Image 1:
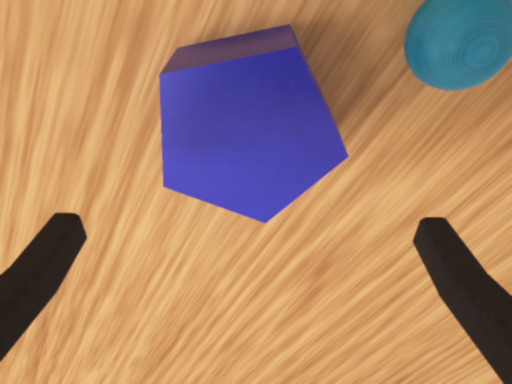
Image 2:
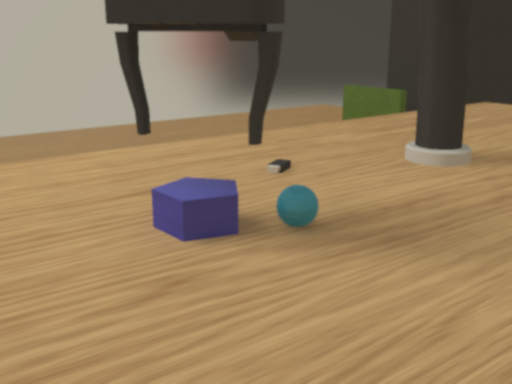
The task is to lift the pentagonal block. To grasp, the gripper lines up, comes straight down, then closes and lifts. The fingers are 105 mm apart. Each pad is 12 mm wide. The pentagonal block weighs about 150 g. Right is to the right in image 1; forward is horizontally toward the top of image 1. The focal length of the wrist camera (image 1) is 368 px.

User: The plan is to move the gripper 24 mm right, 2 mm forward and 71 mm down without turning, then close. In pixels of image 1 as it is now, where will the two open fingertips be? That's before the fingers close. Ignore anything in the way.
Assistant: [191, 123] and [416, 125]

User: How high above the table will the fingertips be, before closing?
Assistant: 13 mm

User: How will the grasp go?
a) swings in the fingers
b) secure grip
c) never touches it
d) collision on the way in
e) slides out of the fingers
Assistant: d

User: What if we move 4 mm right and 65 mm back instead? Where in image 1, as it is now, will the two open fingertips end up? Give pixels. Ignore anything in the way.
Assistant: [134, 343] and [385, 346]

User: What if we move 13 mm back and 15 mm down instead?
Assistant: [108, 225] and [393, 229]
